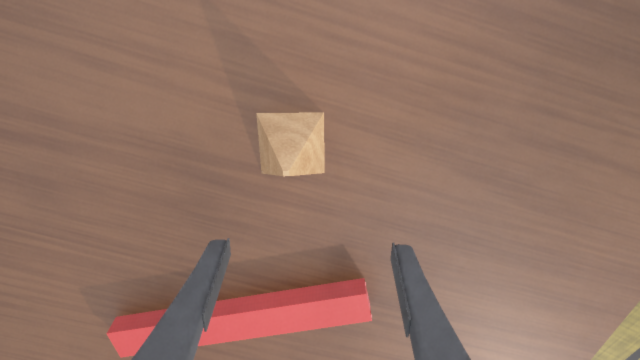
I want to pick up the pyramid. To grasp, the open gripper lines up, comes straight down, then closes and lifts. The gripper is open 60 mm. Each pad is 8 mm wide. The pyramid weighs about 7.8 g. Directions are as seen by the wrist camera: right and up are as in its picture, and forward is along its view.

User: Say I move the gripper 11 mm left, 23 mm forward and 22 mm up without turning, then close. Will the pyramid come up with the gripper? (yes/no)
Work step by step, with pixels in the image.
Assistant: Open fingertips: (215, 186) and (357, 190)
Their height above the table: 42 mm
Way in: clear.
Between the pads: nothing. They close 9 mm short of it.
Answer: no

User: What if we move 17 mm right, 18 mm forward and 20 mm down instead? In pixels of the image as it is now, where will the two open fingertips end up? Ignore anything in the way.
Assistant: (279, 288) and (425, 291)

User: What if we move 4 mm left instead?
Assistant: (220, 246) and (381, 250)

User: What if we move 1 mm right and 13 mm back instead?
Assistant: (224, 252) and (399, 256)

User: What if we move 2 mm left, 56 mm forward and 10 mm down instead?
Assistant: (248, 250) and (369, 253)
